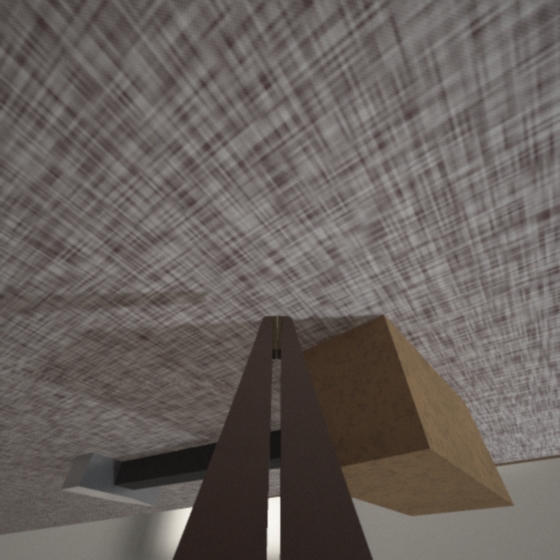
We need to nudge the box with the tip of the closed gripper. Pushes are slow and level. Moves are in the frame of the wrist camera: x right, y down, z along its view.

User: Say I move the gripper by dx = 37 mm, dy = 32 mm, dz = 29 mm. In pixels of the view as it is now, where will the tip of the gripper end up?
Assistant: (351, 376)

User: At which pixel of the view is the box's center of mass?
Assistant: (399, 431)

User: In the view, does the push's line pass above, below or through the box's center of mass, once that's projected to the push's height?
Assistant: Through it

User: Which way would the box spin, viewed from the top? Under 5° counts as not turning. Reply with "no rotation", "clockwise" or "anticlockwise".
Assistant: no rotation

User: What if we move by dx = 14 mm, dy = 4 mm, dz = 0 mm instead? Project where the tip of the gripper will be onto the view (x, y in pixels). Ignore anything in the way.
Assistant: (312, 329)

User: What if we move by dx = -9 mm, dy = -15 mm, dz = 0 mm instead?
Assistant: (255, 283)
